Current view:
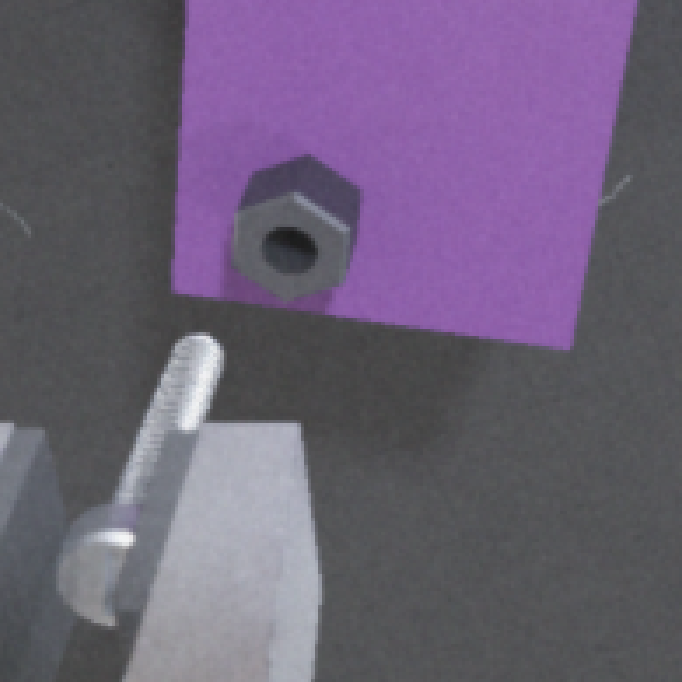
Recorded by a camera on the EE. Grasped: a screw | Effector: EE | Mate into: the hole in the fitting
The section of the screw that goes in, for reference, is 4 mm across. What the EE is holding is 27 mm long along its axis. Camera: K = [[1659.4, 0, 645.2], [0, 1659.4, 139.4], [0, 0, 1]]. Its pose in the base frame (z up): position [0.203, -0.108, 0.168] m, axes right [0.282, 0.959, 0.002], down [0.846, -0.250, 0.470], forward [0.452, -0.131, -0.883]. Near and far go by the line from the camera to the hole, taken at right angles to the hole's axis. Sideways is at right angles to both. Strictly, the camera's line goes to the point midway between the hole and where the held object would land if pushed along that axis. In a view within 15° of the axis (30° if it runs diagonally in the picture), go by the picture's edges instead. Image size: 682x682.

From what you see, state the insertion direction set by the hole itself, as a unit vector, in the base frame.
[0.00, 0.00, -1.00]
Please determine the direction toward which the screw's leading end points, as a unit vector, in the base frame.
[0.03, -0.04, -1.00]
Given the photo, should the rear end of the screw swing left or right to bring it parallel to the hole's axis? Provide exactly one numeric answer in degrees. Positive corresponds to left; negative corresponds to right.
1
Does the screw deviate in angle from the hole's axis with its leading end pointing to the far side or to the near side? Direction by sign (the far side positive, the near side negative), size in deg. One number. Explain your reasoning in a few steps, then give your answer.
Leading end at (199, 355)
20 mm back along its center line: (137, 518)
If it were straight, that would be at (129, 529)
The difference has a component of 12.4 px to the near side
At about 11.28 px/mm, that's 12.4 / 11.28 = 1.1 mm
Its rear end leans asin(1.1 / 20) = 3° that way, so its leading end points to the far side
So: 3
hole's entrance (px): (289, 250)
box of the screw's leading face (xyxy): [174, 334, 224, 376]
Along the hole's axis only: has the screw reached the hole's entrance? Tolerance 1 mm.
no
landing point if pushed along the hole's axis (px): (238, 259)
